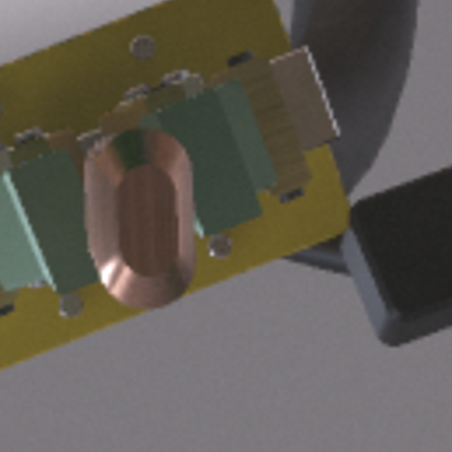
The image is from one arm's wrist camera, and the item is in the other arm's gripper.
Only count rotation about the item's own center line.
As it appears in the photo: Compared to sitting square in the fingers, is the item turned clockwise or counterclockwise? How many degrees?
19° clockwise
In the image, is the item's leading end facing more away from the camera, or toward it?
Toward
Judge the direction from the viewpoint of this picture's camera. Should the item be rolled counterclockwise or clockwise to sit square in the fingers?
Counterclockwise
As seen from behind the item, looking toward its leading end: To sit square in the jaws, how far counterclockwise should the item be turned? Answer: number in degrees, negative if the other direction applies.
-19
